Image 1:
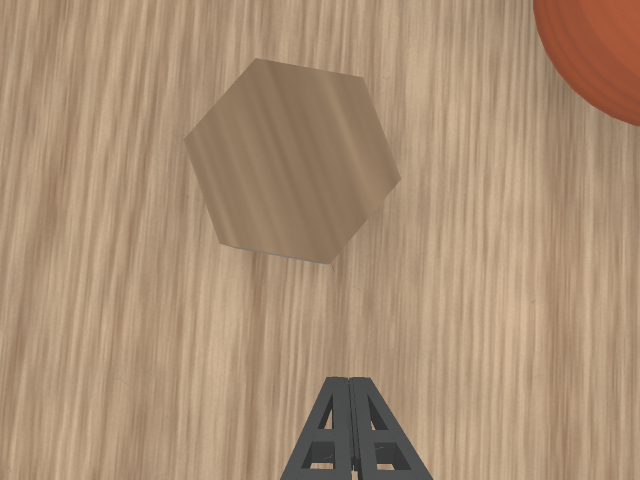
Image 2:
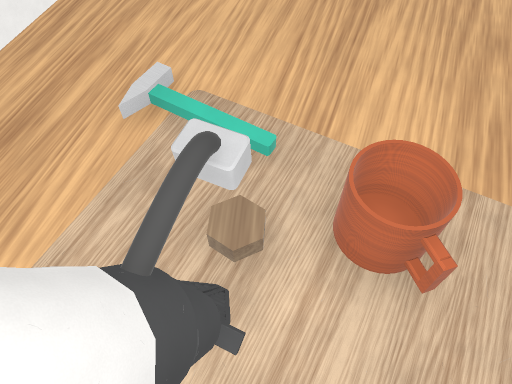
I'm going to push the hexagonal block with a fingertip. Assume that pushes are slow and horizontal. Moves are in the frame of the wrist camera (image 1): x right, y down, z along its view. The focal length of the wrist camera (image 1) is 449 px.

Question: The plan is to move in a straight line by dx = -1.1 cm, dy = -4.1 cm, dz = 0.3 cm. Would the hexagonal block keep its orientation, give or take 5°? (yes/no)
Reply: yes

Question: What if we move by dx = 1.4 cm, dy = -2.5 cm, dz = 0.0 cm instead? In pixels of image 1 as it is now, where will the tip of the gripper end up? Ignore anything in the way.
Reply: [398, 292]

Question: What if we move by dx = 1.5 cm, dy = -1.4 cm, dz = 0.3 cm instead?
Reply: [400, 329]

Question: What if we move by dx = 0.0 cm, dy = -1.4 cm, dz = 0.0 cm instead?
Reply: [347, 332]
